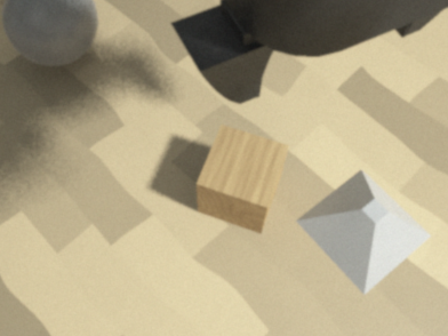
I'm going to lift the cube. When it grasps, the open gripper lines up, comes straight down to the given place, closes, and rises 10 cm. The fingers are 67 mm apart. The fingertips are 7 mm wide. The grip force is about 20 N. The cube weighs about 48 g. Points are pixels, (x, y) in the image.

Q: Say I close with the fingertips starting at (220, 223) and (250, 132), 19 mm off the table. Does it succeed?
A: Yes.
